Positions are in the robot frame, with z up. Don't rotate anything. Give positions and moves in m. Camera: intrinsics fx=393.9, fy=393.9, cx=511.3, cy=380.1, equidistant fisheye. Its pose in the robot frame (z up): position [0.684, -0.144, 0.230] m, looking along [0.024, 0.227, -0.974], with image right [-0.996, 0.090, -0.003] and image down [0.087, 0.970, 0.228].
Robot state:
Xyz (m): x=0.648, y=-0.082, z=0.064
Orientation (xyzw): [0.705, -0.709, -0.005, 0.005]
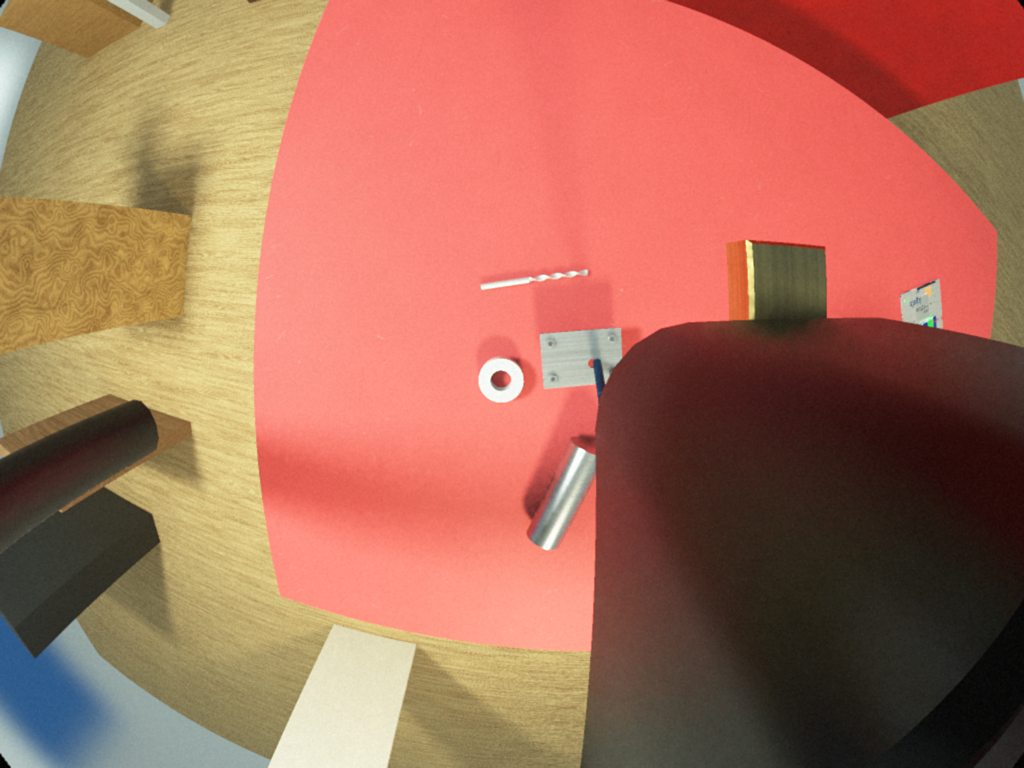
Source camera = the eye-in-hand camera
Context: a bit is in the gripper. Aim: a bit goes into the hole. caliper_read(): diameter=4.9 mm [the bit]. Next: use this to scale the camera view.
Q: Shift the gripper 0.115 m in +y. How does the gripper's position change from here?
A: x=0.000, y=0.115, z=0.000
